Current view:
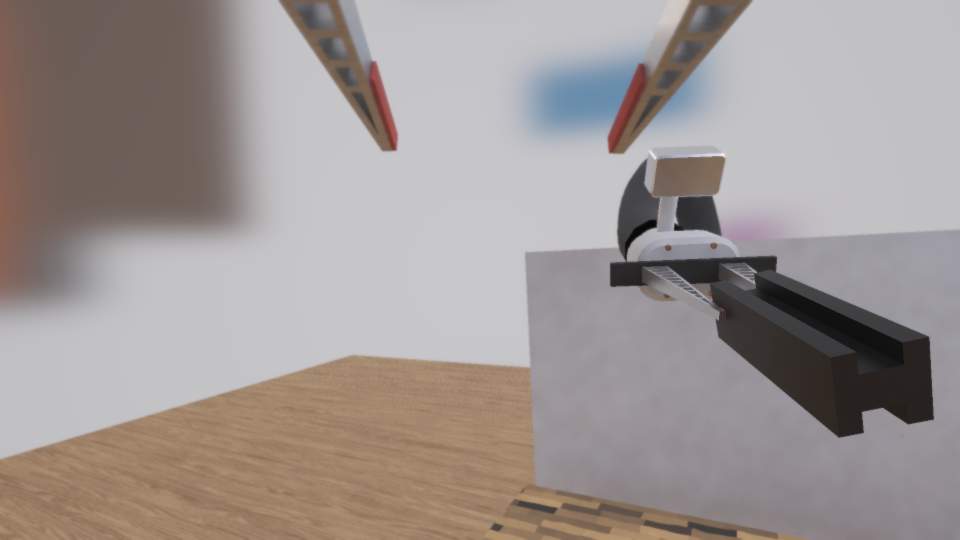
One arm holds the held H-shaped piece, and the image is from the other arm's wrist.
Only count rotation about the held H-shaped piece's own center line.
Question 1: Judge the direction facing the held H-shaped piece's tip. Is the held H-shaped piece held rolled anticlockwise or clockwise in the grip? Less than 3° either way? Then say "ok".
Anticlockwise
